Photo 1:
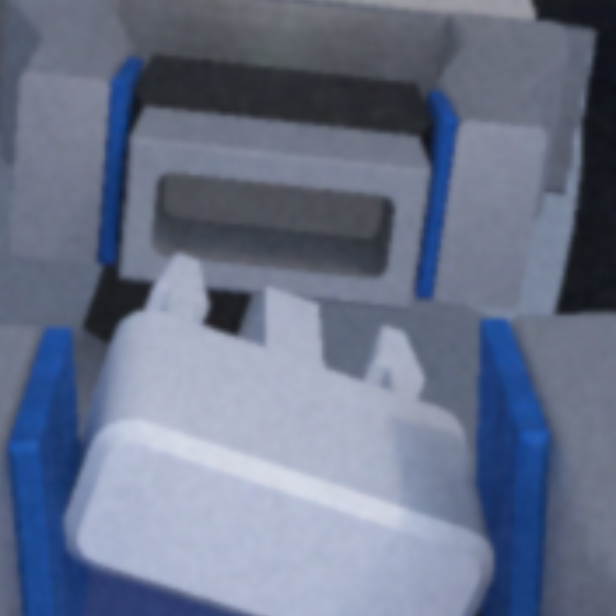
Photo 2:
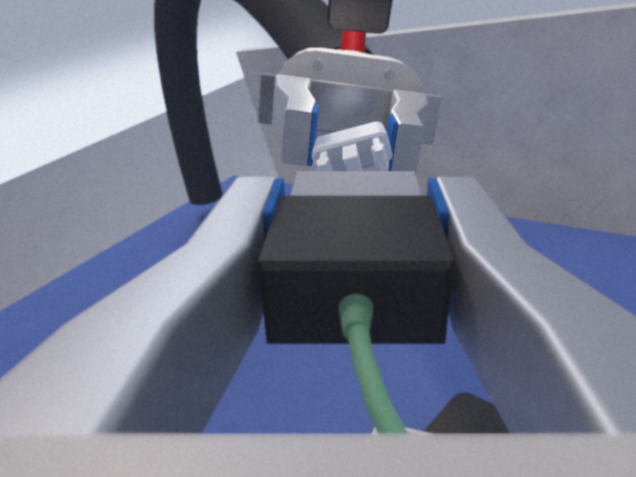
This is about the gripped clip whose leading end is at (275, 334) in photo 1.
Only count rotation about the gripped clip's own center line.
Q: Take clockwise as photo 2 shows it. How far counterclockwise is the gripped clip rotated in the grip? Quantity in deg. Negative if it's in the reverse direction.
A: +22
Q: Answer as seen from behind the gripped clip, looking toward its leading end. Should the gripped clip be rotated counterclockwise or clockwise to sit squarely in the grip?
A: counterclockwise
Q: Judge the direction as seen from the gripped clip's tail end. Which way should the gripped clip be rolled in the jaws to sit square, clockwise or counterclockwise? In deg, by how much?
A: 22 degrees counterclockwise
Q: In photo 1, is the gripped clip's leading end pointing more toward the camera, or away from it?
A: away
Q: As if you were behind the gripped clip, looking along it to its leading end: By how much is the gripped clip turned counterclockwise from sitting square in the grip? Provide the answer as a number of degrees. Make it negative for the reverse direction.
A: -22
